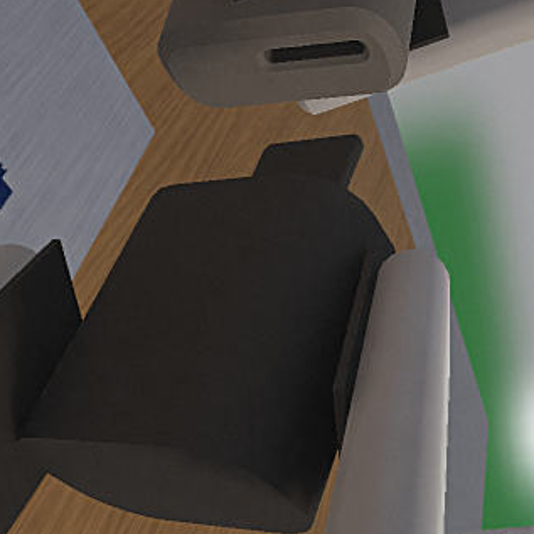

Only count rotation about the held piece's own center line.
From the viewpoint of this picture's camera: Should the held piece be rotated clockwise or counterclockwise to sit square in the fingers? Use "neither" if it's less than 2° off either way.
Clockwise

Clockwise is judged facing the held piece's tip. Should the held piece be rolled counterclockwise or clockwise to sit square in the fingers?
Counterclockwise
